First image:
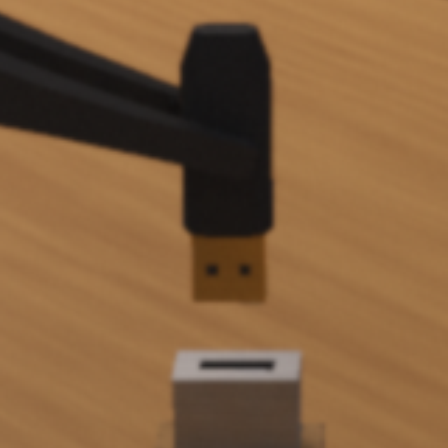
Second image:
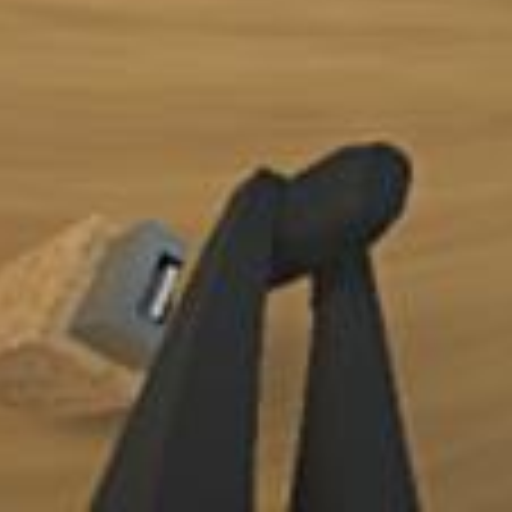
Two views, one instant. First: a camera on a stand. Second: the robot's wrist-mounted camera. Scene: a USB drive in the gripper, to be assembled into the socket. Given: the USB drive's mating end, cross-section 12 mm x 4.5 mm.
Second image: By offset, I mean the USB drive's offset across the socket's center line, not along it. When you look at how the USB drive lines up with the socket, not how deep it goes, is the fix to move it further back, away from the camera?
Yes
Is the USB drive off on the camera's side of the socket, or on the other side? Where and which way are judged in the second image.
the camera's side
